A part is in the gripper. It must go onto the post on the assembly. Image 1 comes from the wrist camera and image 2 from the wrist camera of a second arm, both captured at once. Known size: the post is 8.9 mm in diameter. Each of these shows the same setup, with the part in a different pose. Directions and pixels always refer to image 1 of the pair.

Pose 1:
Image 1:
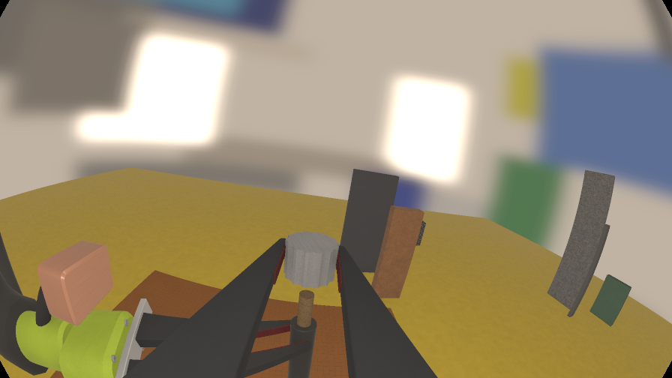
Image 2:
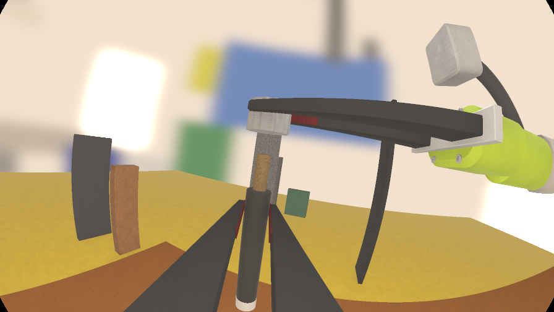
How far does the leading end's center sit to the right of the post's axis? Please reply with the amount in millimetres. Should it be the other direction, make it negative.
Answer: 0

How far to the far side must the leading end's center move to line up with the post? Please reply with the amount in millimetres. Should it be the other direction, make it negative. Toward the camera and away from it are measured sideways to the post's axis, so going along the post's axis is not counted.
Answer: 0

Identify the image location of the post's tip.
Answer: (306, 294)

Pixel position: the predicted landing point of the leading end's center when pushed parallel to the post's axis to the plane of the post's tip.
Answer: (306, 294)

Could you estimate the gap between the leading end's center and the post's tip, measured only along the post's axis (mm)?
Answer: 15 mm

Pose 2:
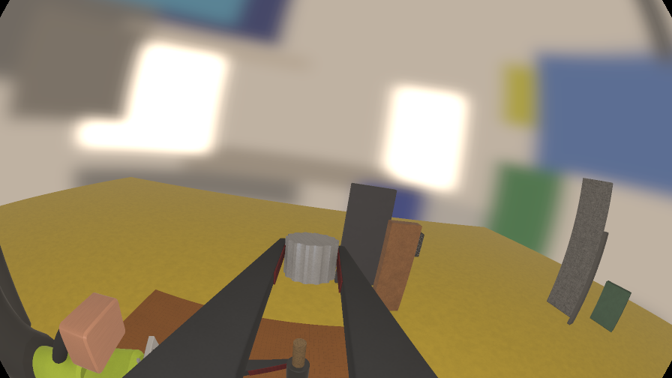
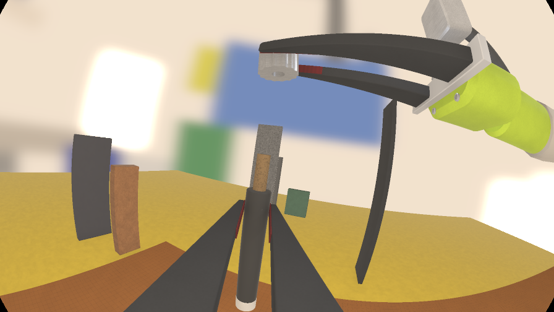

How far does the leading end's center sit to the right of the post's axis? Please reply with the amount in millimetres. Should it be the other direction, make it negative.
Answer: 1

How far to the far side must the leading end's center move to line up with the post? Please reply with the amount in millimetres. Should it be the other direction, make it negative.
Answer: 1

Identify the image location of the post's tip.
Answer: (300, 342)

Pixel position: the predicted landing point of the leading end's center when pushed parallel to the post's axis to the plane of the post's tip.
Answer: (302, 343)

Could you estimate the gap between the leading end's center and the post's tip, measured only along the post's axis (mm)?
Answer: 56 mm

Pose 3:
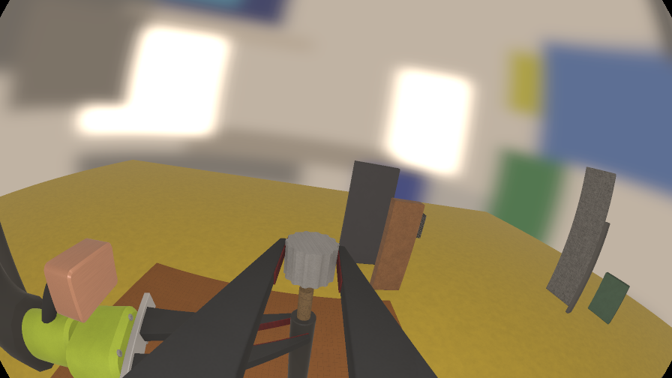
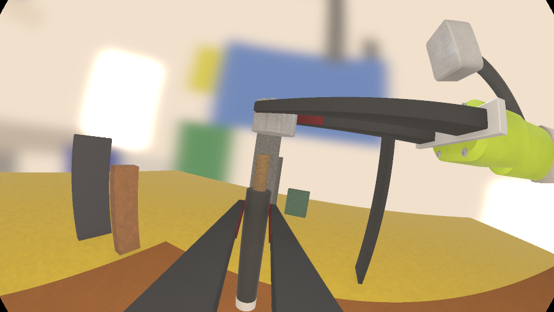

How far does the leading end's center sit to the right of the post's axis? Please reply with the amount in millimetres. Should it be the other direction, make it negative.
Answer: 0

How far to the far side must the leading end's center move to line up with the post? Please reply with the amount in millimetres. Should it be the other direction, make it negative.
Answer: 4

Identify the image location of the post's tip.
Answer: (306, 288)

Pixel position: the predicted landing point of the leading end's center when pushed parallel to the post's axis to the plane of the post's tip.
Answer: (306, 292)

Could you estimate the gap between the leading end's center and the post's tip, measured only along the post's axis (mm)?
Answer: 14 mm

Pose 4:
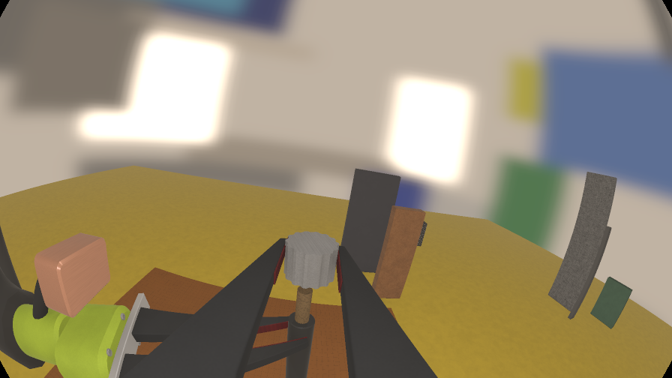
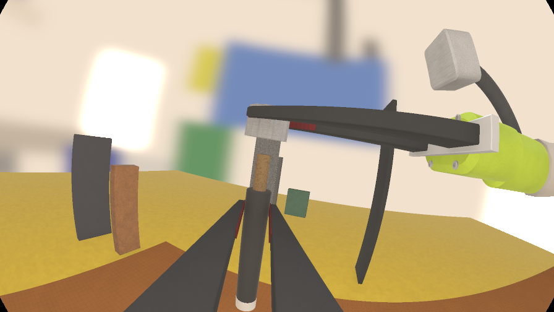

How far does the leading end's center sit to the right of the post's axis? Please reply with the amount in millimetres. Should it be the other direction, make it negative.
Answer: 1

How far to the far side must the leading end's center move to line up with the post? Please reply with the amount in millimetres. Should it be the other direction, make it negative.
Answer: -1

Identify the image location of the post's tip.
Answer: (305, 289)

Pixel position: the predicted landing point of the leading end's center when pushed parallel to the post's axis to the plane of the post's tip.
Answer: (307, 288)

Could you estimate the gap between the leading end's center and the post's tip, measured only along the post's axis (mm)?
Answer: 11 mm
